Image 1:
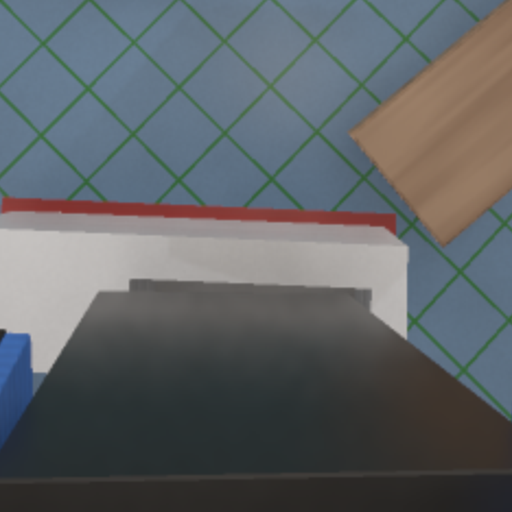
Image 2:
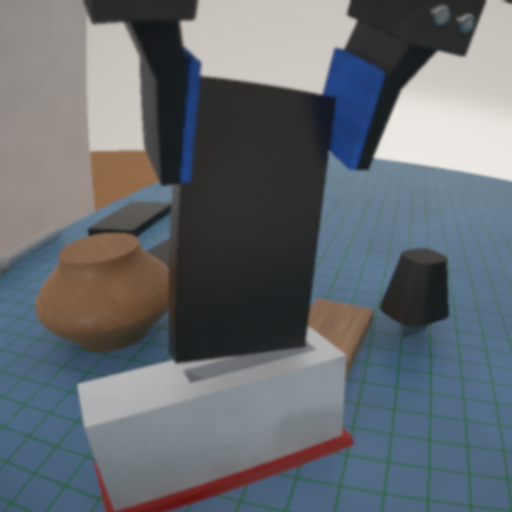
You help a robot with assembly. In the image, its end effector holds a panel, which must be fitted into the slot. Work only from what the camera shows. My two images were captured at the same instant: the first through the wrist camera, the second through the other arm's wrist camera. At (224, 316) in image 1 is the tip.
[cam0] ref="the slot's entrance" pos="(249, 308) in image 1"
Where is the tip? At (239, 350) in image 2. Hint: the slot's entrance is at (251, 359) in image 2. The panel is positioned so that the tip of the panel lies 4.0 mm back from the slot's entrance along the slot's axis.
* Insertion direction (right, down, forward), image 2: [-0.03, 0.88, 0.47]
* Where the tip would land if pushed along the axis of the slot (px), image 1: (226, 310)
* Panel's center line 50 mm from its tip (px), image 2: (254, 156)

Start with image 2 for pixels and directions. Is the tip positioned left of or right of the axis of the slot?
Left

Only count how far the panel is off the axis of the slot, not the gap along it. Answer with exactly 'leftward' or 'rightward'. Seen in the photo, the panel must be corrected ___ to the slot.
rightward
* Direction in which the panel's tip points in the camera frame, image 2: [-0.12, 0.92, 0.38]
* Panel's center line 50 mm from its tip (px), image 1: (259, 436)
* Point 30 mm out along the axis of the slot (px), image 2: (246, 253)
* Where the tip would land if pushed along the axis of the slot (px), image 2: (240, 363)

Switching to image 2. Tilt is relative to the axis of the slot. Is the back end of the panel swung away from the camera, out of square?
Yes

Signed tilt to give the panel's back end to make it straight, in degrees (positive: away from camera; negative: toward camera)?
-4.1°
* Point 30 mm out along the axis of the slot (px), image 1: (238, 364)
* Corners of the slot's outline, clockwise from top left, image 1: (129, 278), (371, 288), (370, 338), (125, 328)

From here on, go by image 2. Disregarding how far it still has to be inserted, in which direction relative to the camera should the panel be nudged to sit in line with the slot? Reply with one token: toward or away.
away

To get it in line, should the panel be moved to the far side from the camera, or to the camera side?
To the far side from the camera, 1.7 mm.
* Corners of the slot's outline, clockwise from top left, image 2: (182, 370), (304, 339), (316, 349), (190, 383)
